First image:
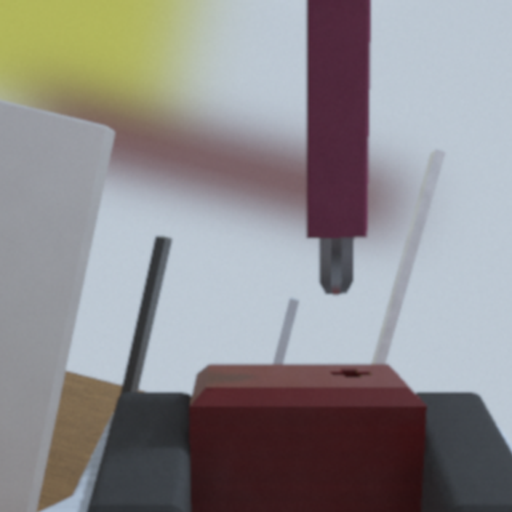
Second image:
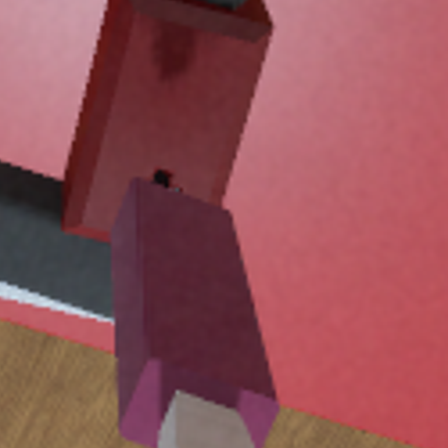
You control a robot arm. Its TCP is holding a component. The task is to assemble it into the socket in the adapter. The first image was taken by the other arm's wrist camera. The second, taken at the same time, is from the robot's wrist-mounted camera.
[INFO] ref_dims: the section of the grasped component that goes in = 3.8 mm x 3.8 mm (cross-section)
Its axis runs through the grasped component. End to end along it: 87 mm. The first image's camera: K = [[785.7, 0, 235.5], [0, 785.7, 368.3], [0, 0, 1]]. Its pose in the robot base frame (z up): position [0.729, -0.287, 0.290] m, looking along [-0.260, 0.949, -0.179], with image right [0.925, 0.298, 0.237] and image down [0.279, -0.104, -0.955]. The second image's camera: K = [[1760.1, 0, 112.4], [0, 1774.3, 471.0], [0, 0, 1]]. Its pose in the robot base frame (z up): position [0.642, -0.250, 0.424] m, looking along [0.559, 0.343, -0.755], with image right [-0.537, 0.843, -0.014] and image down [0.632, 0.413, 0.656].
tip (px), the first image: (335, 293)
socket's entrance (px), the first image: (350, 373)
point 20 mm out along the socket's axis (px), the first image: (356, 191)
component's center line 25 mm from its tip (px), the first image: (337, 52)
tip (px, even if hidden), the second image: (167, 203)
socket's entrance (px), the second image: (158, 192)
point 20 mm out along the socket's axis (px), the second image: (166, 265)
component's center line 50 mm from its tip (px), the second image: (201, 432)
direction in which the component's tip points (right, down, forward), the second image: [-0.02, -0.44, 0.90]
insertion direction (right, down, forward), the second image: [-0.01, -0.46, 0.89]
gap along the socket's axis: 9.0 mm
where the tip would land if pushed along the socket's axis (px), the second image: (164, 173)
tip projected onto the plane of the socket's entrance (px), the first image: (333, 373)
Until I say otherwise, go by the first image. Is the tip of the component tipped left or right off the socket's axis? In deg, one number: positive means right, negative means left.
+1
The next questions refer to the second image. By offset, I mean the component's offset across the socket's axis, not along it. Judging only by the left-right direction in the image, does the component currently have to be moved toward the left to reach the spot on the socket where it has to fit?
Yes
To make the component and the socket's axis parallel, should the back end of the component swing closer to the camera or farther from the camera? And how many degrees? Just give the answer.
farther, 1 degree
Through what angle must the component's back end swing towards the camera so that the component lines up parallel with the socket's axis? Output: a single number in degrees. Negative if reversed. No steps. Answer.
-1
